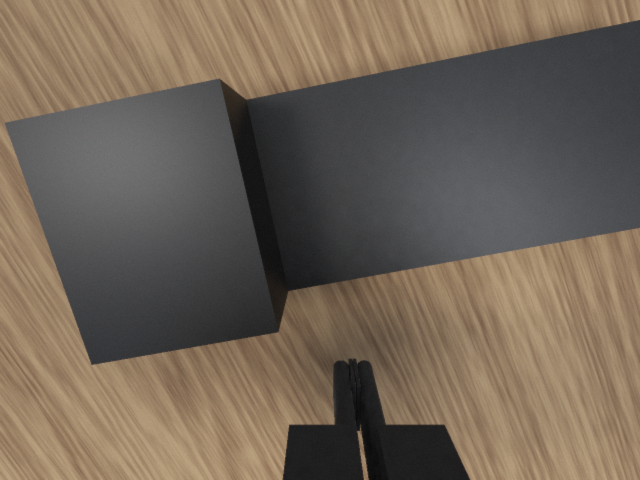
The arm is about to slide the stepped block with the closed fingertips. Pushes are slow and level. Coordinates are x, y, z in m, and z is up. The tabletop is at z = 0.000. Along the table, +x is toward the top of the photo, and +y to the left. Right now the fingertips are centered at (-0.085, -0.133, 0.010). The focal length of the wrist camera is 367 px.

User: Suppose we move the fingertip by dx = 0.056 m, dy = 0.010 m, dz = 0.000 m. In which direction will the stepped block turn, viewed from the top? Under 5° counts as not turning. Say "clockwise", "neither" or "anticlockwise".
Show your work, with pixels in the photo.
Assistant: The push goes from (351, 378) to (321, 208).
In the photo, it goes mostly up.
The center of mass is at (314, 192).
The push's line passes through the center of mass.
Pushing up, through the center of mass, slides it with almost no turn.
Answer: neither
